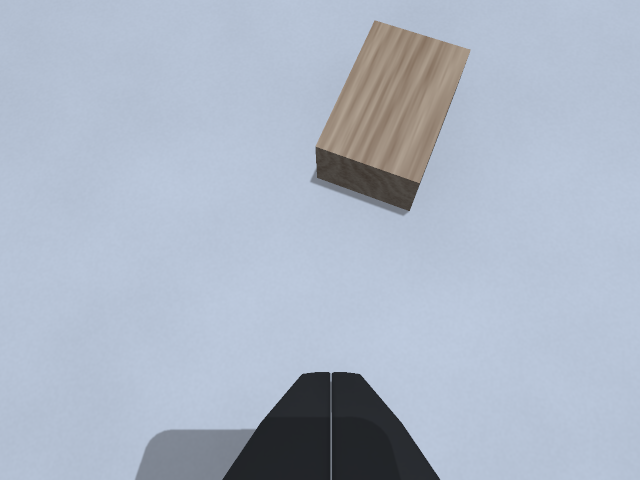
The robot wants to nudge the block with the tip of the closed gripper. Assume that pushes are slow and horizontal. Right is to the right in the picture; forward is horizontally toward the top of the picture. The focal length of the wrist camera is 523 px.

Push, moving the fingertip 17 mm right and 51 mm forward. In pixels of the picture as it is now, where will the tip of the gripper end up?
(409, 138)

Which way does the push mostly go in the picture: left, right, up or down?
up

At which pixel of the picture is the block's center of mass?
(392, 115)

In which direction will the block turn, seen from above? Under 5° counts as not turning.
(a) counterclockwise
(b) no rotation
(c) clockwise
a

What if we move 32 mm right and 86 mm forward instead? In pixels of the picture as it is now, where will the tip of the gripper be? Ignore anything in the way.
(463, 10)

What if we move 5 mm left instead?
(303, 384)

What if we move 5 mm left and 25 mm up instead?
(295, 369)
